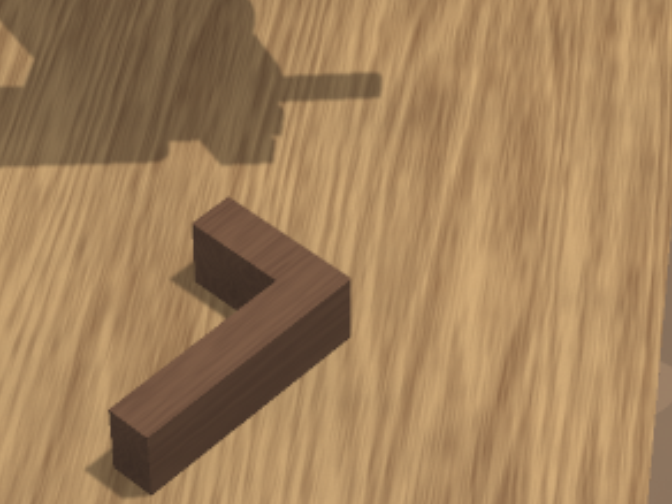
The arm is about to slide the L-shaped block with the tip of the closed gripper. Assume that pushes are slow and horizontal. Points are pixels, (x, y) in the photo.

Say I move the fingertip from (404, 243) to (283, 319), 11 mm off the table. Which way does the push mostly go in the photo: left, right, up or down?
left

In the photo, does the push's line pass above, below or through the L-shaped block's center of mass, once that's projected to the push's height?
Through it

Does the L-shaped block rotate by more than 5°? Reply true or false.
false
